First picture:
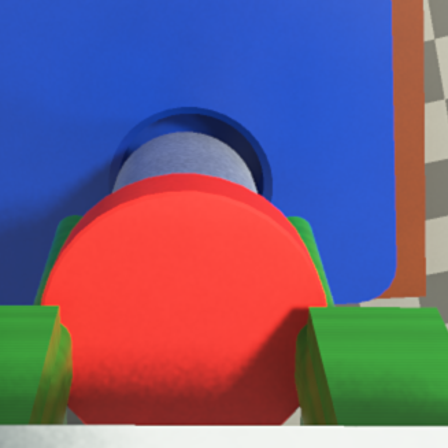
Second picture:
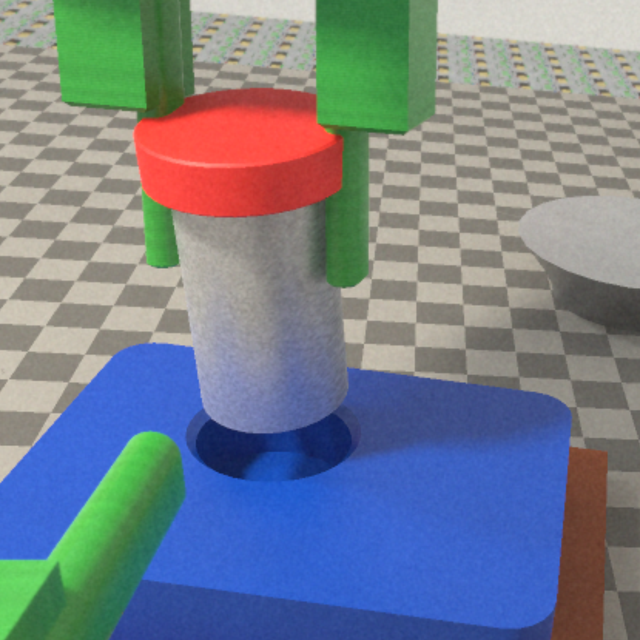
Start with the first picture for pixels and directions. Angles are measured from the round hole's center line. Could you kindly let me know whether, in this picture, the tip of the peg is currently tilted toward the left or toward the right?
The tip is tilted toward the left.
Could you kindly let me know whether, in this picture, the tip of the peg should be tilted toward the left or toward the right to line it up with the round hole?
The tip should be tilted toward the right.
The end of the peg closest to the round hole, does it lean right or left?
It leans left.
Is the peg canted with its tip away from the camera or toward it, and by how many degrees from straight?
Tip away from the camera, 6°
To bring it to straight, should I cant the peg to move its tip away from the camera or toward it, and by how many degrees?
Tip toward the camera, 6°
